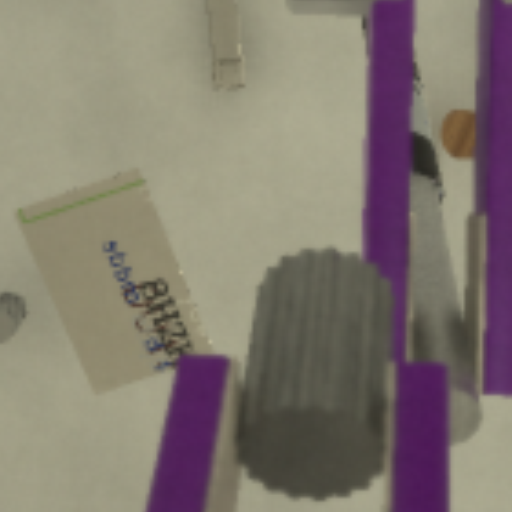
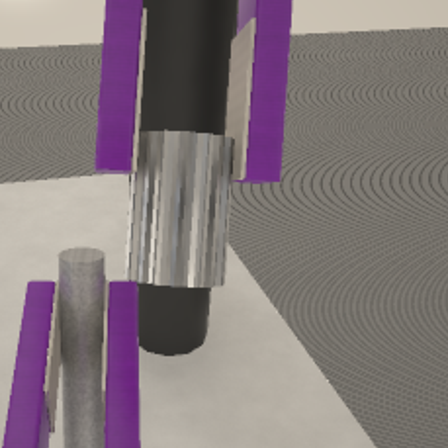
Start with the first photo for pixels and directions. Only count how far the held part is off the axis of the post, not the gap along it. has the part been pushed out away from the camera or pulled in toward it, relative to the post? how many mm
pulled in toward the camera, 20 mm
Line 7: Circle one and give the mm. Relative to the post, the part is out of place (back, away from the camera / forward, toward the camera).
Forward, toward the camera, 20 mm
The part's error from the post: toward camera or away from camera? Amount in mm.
Toward camera, 20 mm.
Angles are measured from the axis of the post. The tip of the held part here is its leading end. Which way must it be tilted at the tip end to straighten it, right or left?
left
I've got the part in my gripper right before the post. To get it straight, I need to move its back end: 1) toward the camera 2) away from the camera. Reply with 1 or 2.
1
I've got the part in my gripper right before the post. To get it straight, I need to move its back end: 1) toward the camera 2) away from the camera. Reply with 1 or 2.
1
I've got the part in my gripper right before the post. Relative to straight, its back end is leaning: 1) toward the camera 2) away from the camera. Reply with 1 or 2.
2
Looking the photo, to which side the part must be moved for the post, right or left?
Right
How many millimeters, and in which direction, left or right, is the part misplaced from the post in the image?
13 mm, left
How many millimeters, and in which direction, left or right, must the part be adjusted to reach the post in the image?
13 mm, right
